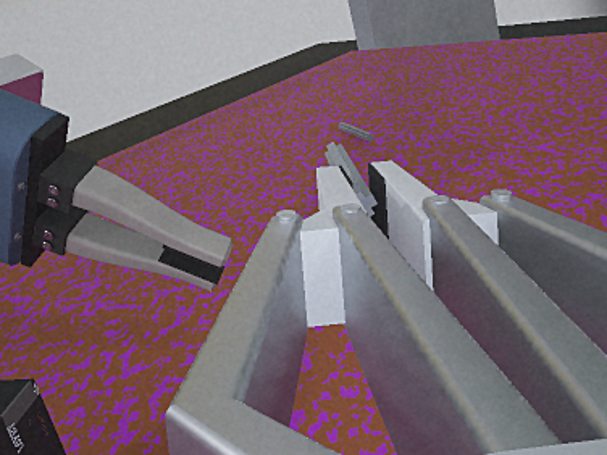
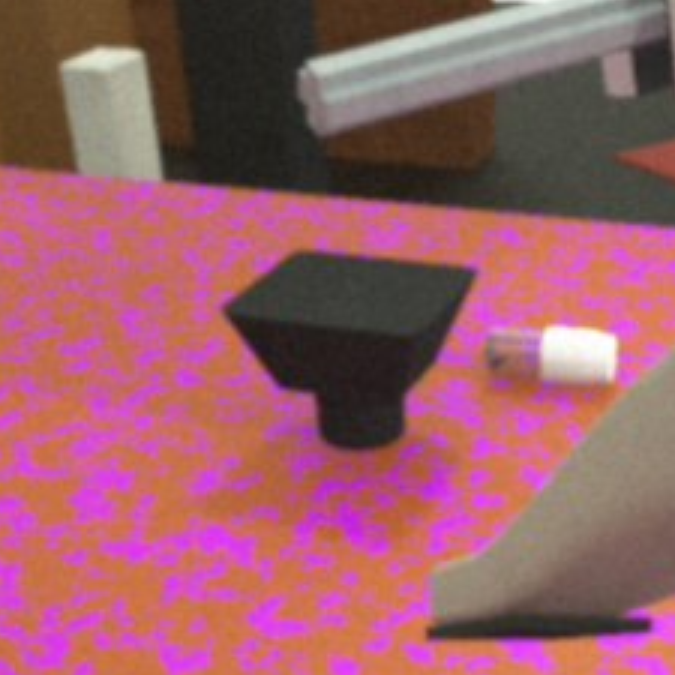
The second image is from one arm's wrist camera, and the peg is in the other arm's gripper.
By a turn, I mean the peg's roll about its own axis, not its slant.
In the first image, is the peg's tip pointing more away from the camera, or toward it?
Away
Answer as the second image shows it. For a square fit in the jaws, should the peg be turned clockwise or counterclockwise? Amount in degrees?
Counterclockwise, 27°
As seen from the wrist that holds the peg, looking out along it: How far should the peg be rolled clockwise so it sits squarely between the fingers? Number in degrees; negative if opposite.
+27
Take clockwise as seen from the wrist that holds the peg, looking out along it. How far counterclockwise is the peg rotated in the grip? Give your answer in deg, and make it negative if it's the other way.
+27
